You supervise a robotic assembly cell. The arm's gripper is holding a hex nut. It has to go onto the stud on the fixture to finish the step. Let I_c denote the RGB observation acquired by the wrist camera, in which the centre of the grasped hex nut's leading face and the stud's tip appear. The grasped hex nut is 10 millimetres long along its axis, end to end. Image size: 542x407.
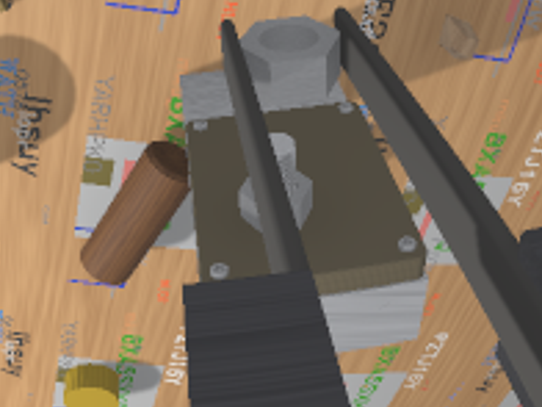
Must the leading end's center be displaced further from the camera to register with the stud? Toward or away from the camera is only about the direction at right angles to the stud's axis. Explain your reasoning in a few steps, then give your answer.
Leading end at [290, 80], stud at [274, 143]
Gap along the axis ≈ 41.3 mm
Pushed straight on, it lands at [292, 227]
Its miss has a component of 84.7 px nearer to the camera
Scale that way ≈ 2.35 px/mm
Offset = 84.7 / 2.35 = 36.0 mm
=> yes
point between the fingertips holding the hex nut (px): [284, 38]
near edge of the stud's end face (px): [274, 154]
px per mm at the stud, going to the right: 3.5
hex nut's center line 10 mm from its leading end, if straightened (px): [289, 38]
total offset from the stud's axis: 36.4 mm
